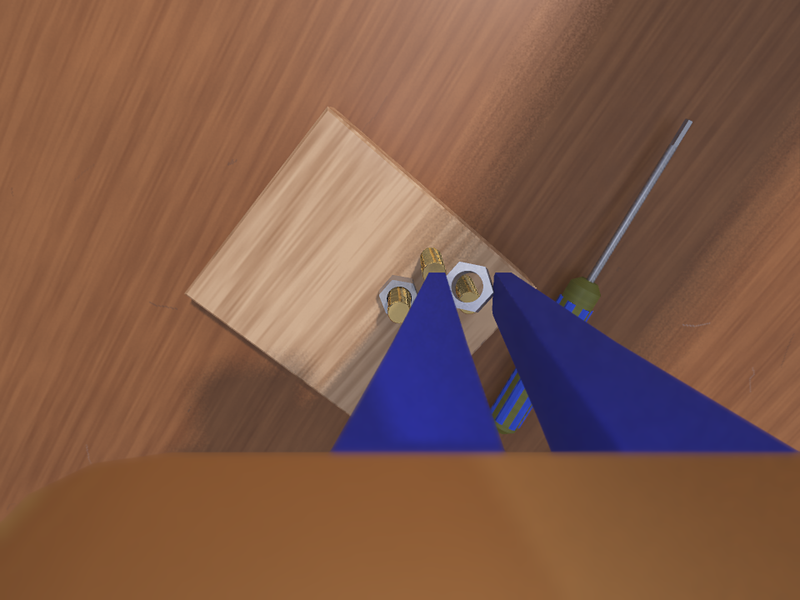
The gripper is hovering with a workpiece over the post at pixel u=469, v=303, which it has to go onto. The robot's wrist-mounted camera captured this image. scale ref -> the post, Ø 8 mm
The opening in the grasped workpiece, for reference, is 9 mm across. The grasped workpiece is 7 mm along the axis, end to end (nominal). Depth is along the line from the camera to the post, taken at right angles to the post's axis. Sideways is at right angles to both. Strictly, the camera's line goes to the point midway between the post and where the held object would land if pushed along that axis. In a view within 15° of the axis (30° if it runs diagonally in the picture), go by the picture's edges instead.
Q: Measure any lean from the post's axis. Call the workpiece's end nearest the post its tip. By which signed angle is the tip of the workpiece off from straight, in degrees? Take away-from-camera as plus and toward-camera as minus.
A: +25°

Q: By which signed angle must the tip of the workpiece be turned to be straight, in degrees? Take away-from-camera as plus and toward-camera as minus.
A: -25°

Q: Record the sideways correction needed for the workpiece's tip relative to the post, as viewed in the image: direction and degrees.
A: Left, 7°

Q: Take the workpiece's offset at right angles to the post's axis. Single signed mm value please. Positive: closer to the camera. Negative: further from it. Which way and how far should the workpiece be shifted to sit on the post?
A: -11.3

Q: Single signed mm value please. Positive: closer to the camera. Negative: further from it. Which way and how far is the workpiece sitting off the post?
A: 11.3

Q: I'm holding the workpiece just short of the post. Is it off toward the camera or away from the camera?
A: It's off toward the camera.
